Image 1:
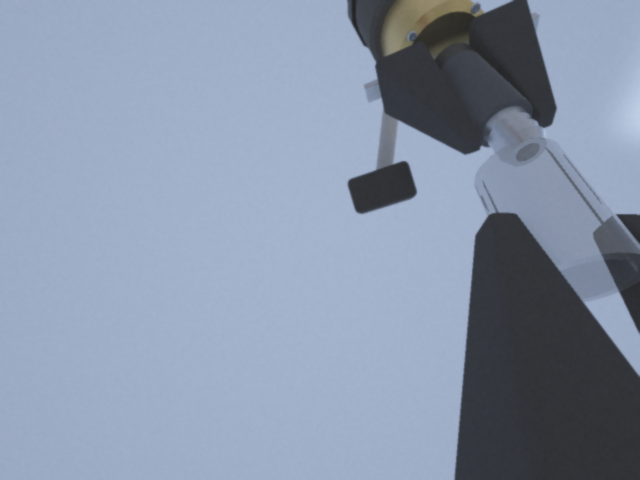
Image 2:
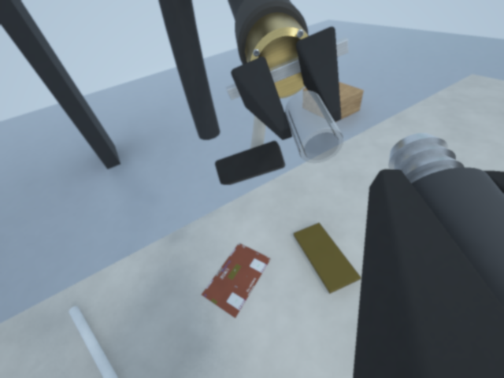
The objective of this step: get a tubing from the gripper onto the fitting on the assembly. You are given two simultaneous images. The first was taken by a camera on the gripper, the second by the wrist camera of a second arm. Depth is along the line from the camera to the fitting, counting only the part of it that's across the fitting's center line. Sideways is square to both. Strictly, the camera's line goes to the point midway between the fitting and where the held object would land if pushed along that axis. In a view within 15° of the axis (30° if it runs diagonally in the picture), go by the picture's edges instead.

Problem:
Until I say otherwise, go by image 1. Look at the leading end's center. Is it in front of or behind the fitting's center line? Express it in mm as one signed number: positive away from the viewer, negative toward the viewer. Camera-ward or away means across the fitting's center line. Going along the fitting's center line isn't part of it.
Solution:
-32.6
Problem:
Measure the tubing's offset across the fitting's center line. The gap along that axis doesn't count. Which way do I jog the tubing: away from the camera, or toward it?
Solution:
away
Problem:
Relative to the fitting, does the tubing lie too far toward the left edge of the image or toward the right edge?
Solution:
It lies too far toward the left edge.
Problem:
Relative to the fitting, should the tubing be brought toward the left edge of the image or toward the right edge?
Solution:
It should be brought toward the right edge.
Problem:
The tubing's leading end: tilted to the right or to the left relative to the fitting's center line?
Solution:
right
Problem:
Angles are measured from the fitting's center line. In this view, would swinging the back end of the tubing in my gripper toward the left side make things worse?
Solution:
Yes
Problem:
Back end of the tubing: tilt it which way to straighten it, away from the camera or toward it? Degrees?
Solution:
Away from the camera, 6°
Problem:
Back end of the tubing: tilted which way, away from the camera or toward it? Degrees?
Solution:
Toward the camera, 6°
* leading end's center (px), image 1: [516, 171]
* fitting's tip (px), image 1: [527, 152]
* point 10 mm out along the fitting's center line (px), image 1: [541, 168]
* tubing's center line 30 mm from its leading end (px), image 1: [565, 254]
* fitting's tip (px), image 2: [411, 148]
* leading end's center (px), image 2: [321, 147]
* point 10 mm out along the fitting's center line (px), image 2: [400, 130]
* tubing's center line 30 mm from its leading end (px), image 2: [306, 115]
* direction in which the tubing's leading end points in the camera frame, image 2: [0.11, 0.75, -0.65]
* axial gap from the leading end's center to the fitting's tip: 28.4 mm
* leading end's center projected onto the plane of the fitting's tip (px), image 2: [332, 190]
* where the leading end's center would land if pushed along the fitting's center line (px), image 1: [475, 119]
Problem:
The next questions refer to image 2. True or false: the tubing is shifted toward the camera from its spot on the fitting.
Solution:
False
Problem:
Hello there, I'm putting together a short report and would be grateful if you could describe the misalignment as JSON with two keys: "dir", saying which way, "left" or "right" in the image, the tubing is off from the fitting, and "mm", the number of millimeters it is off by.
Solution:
{"dir": "left", "mm": 31.8}
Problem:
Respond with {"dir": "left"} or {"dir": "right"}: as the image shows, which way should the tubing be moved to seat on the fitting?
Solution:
{"dir": "right"}
